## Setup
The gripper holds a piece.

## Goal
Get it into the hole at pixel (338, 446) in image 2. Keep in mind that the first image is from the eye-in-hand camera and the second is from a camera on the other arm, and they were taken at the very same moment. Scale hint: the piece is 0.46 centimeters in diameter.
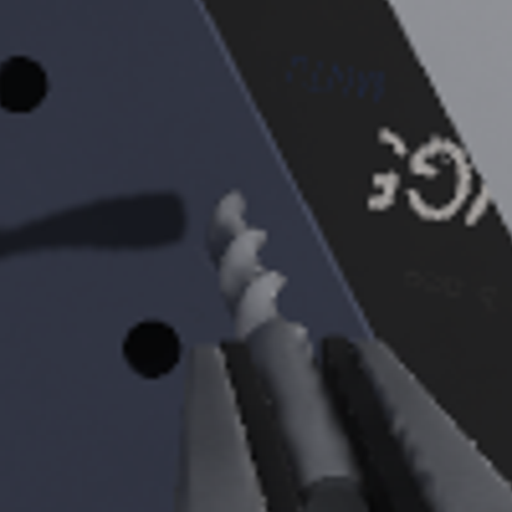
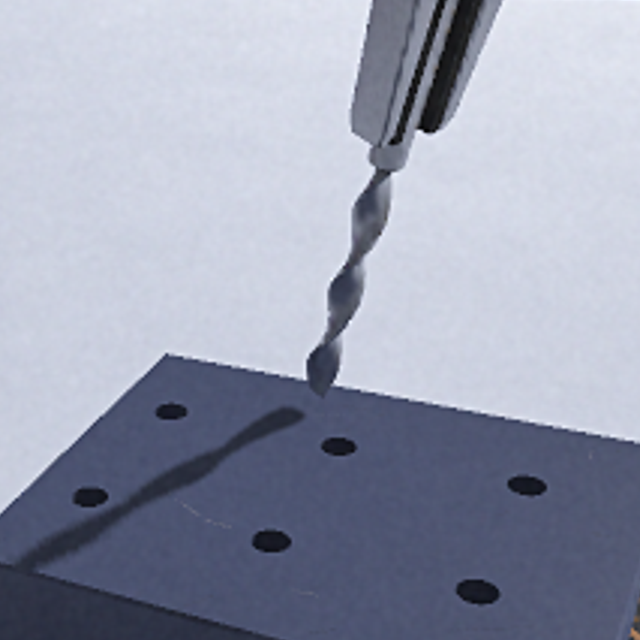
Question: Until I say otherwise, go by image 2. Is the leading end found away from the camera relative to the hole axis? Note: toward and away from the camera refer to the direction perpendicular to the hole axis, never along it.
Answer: Yes
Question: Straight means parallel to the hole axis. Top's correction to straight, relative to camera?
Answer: 9° away from the camera.
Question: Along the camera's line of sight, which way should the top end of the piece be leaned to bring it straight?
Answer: Away from the camera
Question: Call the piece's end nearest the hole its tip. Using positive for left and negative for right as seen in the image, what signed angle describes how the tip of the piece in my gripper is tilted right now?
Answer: 11°
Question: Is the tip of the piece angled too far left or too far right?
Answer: Too far left
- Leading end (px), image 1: (227, 216)
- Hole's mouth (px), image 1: (152, 349)
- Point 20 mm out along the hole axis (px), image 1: (160, 372)
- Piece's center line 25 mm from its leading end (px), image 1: (261, 312)
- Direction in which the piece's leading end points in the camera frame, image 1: [-0.01, -0.14, 0.99]
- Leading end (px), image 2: (316, 386)
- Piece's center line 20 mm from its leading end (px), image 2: (355, 260)
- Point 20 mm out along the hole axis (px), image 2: (350, 303)
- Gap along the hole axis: 2.5 mm
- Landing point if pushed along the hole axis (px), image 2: (315, 402)
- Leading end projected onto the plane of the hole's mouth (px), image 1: (225, 215)
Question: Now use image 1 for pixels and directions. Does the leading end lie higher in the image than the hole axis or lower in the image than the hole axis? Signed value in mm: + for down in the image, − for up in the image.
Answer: -10.9
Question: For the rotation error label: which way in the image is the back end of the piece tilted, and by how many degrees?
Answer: Right, 2°
